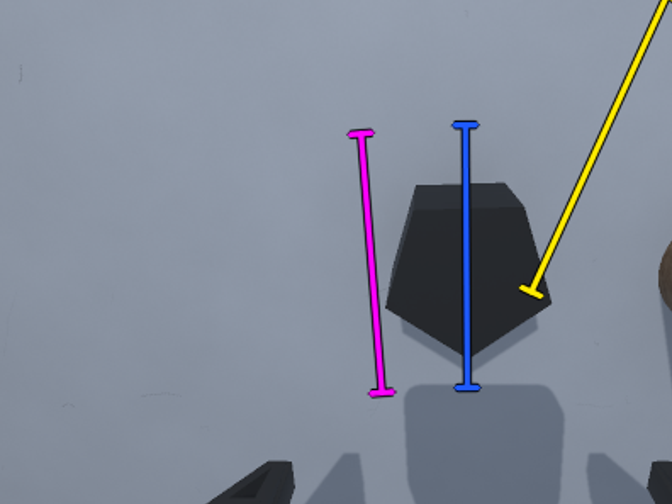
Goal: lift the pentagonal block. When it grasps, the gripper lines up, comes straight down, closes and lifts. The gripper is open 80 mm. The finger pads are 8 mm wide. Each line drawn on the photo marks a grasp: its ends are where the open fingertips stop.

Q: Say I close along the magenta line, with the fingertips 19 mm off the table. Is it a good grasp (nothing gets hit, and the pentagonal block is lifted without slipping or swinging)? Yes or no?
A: No
